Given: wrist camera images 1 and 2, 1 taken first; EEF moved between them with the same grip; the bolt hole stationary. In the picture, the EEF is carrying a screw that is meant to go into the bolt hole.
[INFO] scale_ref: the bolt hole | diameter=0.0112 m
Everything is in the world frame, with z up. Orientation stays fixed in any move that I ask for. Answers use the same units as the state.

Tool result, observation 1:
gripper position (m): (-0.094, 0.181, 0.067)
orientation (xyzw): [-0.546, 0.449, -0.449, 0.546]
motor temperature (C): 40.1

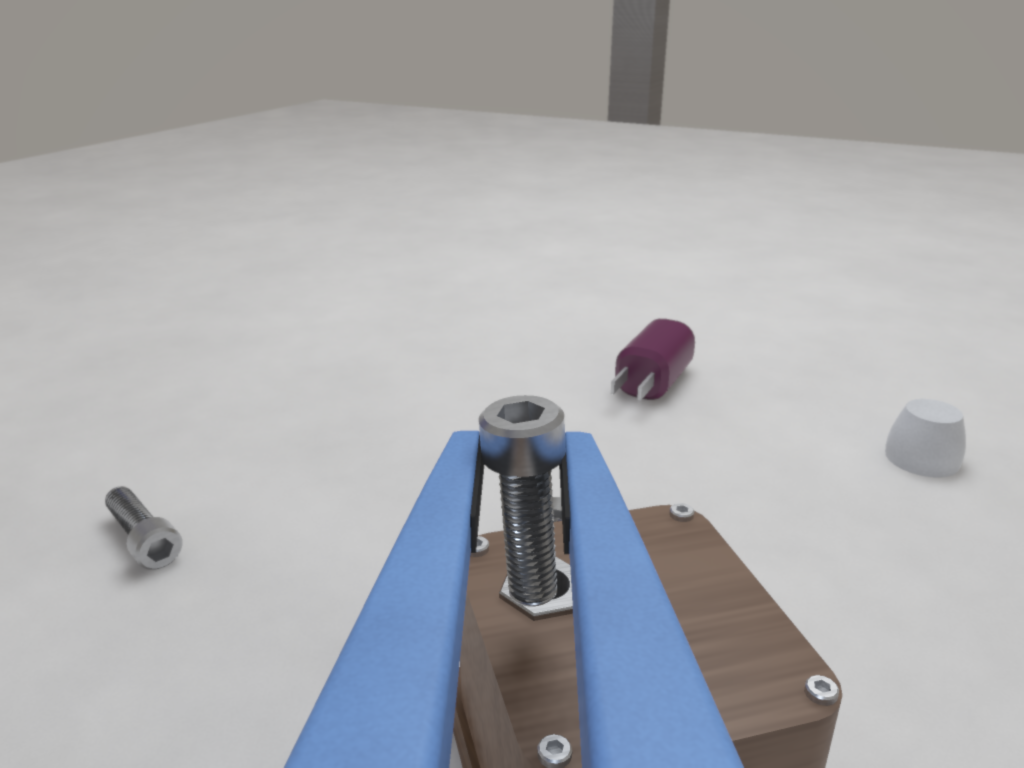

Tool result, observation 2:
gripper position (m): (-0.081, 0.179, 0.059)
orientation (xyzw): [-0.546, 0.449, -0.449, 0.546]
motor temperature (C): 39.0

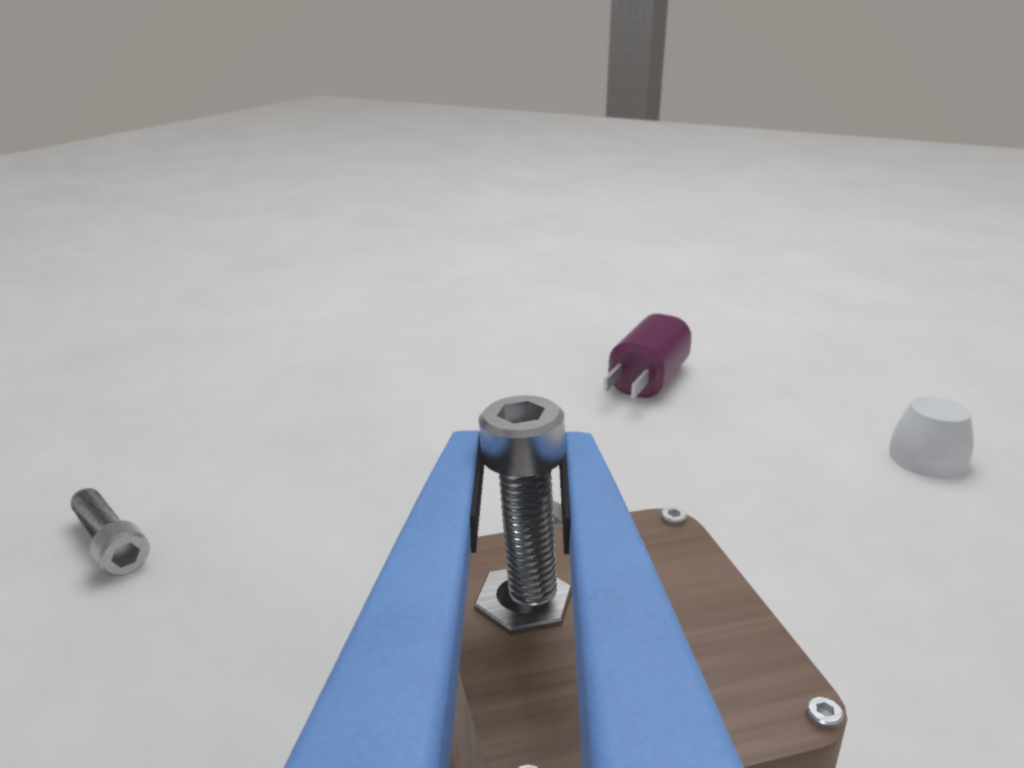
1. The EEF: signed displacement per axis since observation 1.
(0.013, -0.002, -0.008)
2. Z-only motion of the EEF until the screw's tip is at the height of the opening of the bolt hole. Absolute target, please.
(-0.081, 0.179, 0.057)
